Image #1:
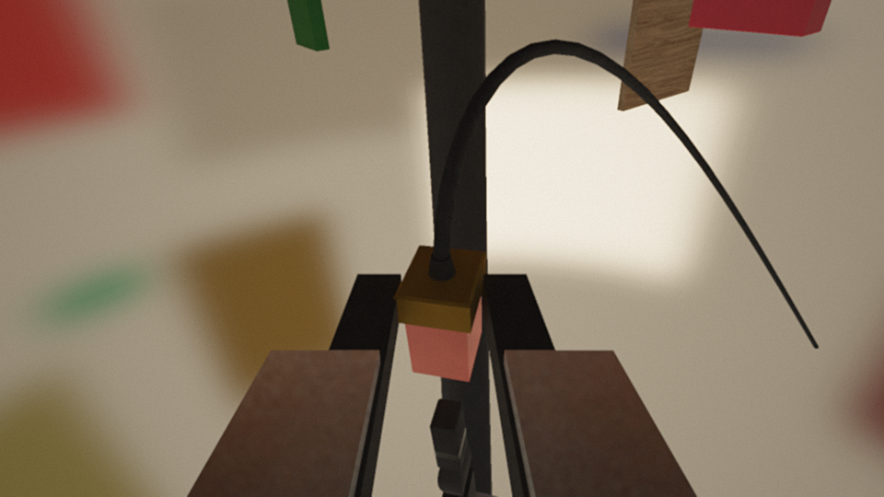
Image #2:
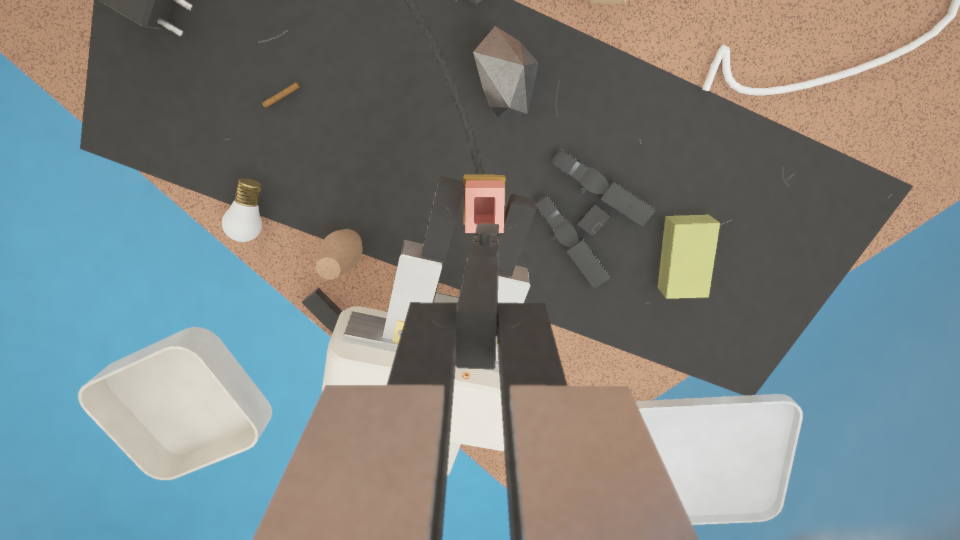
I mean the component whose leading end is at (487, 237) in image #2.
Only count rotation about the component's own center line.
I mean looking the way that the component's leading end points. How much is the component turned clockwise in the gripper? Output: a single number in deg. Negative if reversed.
0
